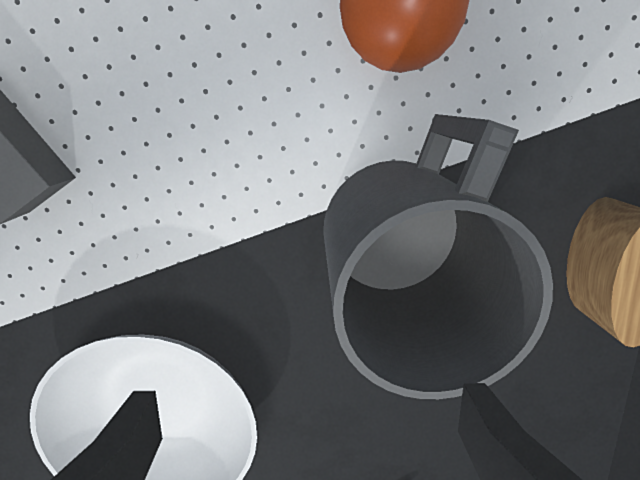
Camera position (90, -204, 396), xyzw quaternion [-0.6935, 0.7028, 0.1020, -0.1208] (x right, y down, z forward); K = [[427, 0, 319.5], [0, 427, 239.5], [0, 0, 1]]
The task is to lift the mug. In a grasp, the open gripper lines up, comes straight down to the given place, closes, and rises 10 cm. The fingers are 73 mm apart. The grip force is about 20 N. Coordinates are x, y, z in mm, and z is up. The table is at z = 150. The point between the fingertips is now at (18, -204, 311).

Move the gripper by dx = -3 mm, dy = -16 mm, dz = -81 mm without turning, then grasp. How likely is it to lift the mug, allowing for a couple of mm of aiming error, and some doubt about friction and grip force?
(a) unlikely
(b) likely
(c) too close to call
b

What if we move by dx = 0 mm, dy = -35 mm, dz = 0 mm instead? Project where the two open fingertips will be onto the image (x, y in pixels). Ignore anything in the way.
(305, 411) and (601, 404)

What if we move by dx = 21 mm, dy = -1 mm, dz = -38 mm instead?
(192, 275) and (427, 271)

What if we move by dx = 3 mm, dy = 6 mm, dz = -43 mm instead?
(183, 318) and (400, 314)

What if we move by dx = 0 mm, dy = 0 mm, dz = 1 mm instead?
(158, 417) and (461, 410)

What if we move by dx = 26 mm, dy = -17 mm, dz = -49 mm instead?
(248, 246) and (467, 243)

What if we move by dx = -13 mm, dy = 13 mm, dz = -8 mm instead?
(124, 436) and (397, 430)
